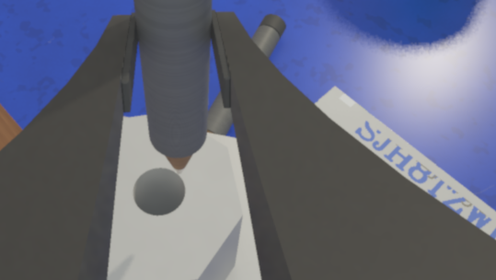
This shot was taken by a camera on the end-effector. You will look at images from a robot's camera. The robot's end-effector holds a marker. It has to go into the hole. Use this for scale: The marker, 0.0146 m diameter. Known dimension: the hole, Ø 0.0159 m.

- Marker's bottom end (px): [179, 171]
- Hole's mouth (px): [159, 191]
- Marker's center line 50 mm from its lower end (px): [175, 65]
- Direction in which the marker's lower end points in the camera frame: [-0.04, 0.58, 0.81]
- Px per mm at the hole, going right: 3.3
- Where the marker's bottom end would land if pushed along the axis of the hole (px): [180, 195]
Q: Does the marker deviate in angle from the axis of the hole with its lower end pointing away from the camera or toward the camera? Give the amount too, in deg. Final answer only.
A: Away, 0.9°
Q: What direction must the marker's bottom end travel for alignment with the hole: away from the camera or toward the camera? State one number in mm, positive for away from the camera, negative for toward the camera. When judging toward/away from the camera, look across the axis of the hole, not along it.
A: 2
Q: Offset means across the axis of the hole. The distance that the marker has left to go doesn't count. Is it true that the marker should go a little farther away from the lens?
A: Yes
